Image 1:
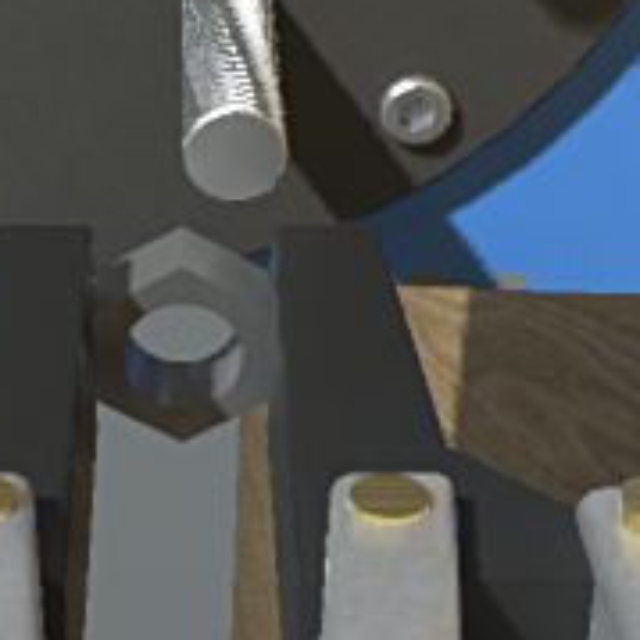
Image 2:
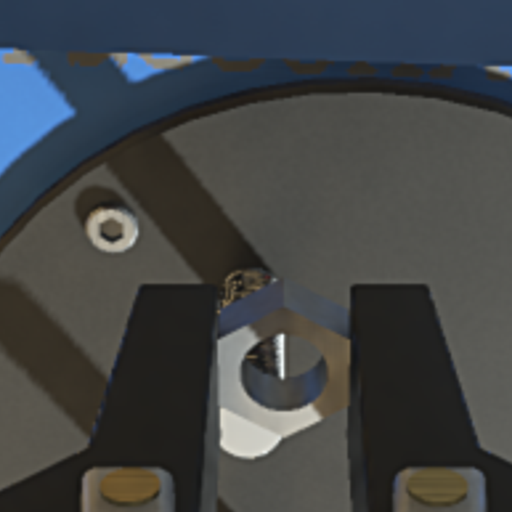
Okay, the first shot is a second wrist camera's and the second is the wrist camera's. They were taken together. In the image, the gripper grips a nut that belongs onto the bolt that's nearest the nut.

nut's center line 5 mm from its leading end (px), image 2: (283, 364)
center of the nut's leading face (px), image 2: (283, 340)
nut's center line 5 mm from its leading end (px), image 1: (182, 345)
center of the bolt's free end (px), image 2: (247, 428)
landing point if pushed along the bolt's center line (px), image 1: (182, 297)
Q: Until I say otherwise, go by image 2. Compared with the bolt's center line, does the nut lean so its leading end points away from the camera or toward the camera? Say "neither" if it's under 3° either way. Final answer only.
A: neither
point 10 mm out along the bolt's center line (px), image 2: (245, 480)
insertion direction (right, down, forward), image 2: [0.00, -0.49, 0.87]
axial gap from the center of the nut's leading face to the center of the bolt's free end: 2 mm
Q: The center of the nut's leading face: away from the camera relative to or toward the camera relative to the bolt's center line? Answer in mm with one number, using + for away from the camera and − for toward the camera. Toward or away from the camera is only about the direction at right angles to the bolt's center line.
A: -12
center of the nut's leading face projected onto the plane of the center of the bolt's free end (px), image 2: (283, 329)
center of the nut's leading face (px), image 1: (182, 312)
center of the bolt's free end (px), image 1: (235, 156)
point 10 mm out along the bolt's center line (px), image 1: (238, 216)
